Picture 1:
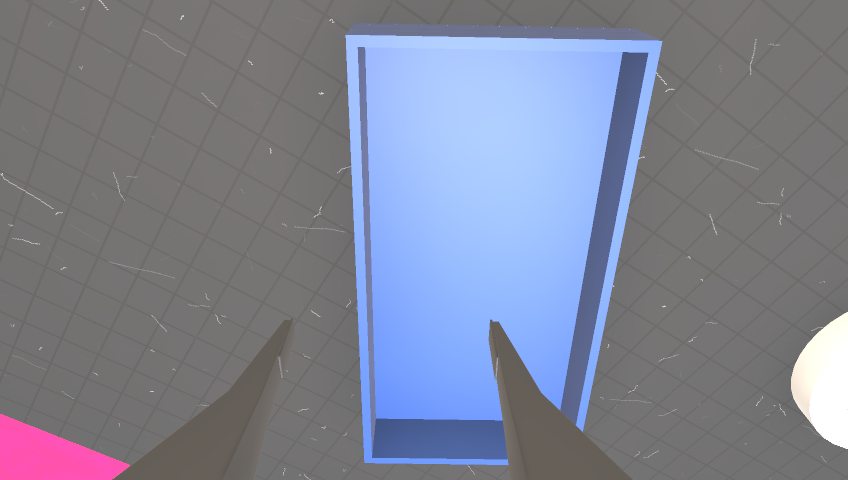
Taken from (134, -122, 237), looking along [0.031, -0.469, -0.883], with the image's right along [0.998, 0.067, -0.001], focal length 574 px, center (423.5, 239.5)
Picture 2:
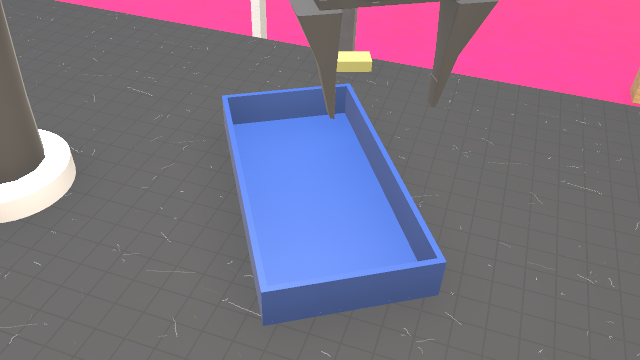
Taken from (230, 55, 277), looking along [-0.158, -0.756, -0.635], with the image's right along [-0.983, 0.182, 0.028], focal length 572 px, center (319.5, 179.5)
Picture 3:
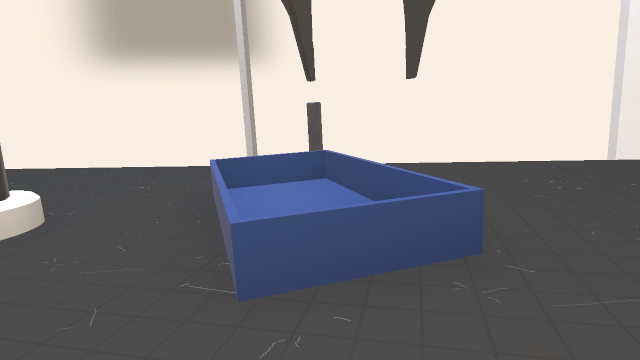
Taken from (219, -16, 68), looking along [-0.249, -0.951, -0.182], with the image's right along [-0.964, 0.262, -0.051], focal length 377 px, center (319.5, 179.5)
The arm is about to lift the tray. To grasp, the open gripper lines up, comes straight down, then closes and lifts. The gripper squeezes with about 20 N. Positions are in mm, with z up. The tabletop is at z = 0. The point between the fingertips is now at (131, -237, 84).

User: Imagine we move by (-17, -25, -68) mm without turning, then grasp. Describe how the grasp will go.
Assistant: It's held firmly, and lifts cleanly.
